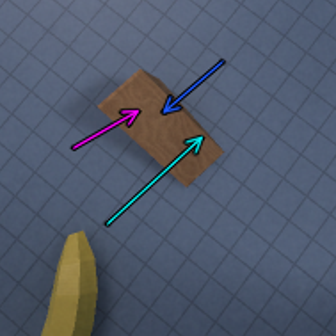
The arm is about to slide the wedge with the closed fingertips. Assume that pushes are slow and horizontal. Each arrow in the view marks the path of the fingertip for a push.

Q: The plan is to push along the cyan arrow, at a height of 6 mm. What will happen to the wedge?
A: It slides, and turns counterclockwise by about 50° (seen from above).
